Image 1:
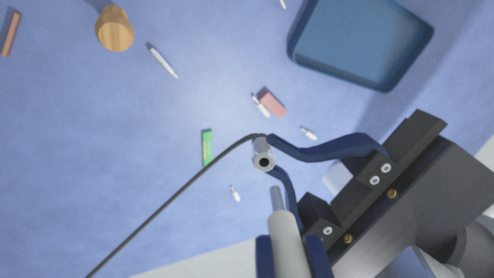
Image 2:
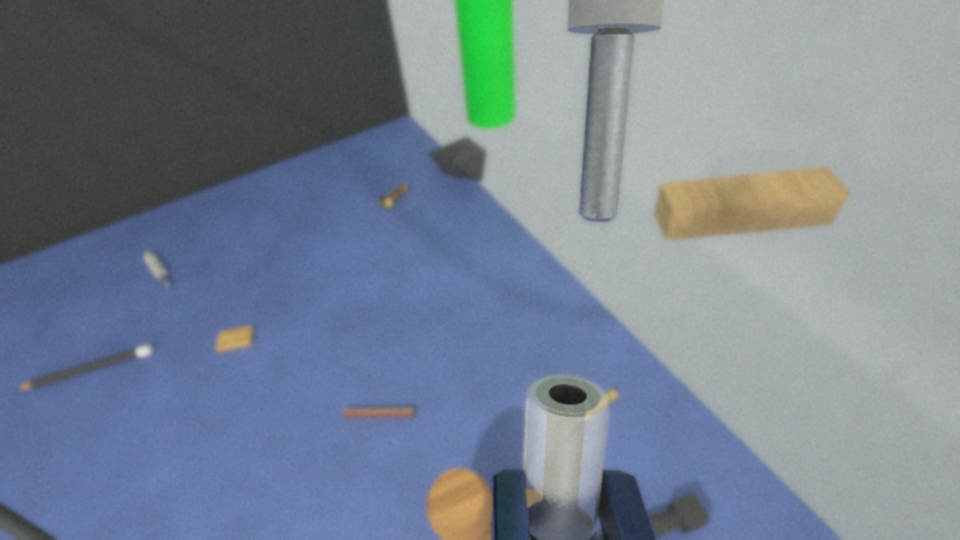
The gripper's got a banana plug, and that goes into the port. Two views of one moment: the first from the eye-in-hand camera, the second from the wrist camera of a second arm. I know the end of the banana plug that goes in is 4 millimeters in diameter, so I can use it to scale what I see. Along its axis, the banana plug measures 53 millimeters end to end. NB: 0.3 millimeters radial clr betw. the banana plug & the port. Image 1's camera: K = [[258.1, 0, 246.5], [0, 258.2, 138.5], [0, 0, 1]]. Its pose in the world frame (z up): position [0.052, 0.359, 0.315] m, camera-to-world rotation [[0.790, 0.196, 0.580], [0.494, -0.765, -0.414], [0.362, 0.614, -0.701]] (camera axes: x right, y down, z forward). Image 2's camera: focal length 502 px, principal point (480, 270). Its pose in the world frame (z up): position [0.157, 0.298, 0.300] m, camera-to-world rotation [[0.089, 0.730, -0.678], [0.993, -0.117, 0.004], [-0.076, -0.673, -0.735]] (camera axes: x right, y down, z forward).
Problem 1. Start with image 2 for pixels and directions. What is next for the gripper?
Move the banana plug 1.8 mm to the left and 1.4 mm away from the viewer. Then push it straight in.
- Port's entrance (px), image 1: (264, 162)
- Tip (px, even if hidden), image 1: (274, 189)
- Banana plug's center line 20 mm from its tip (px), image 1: (282, 226)
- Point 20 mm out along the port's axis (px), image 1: (267, 186)
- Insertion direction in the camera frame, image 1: [-0.01, -0.36, 0.93]
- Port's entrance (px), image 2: (567, 394)
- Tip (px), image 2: (597, 219)
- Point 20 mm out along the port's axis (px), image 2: (578, 237)
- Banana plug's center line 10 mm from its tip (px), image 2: (605, 119)
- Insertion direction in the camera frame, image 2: [0.00, 0.94, 0.33]
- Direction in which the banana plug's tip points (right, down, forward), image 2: [0.00, 0.94, 0.33]
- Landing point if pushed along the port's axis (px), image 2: (582, 403)
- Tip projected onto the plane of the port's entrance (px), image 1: (269, 161)
